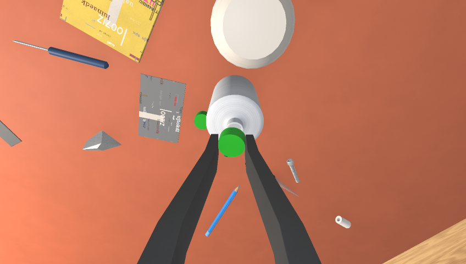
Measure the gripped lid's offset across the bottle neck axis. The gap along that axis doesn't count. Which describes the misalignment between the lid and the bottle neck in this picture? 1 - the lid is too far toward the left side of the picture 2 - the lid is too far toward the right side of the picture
1
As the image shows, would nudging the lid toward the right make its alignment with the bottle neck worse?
No
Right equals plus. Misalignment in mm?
-2 mm
